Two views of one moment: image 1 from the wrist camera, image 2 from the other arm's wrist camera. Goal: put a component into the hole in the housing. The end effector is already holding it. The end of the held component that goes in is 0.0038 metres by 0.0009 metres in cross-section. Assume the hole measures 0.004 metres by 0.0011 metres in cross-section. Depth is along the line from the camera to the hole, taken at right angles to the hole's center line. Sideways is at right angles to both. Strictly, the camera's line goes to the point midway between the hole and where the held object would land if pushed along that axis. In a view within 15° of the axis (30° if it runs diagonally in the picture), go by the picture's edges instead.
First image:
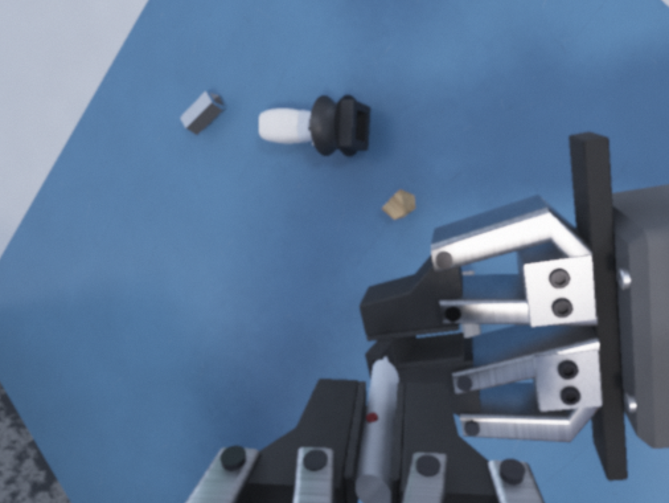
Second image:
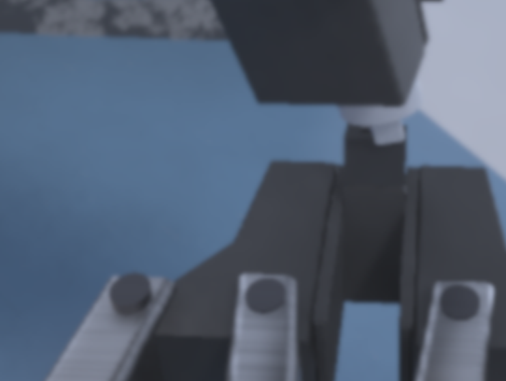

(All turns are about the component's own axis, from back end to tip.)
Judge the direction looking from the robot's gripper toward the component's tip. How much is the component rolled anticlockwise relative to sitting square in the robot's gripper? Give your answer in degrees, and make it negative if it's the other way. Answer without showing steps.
+17
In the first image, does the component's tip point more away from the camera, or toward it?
away
